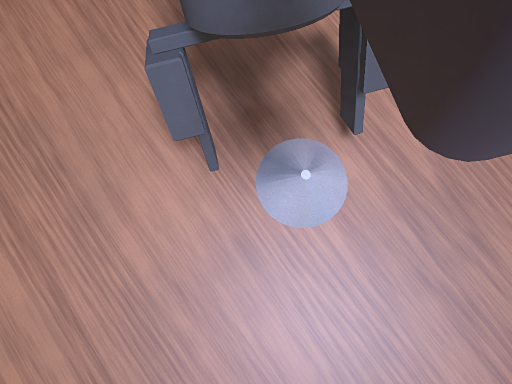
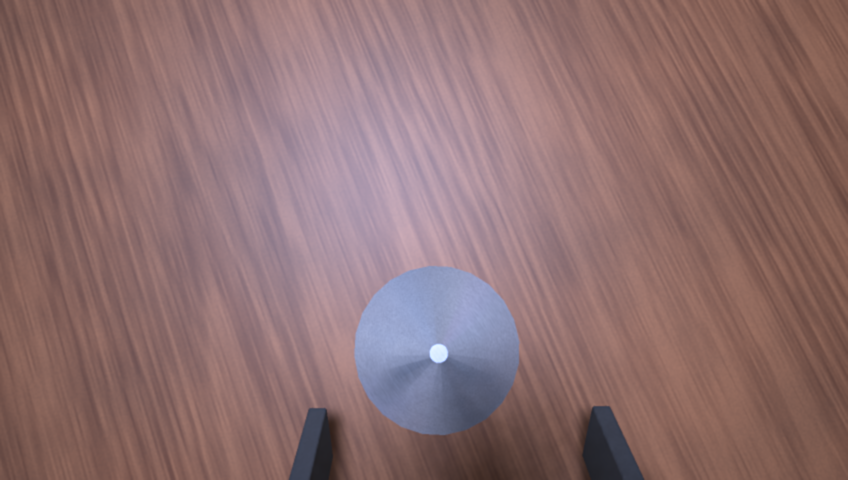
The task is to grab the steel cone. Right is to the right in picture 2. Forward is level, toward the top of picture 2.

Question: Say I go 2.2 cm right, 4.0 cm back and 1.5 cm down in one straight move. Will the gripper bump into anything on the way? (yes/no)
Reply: yes
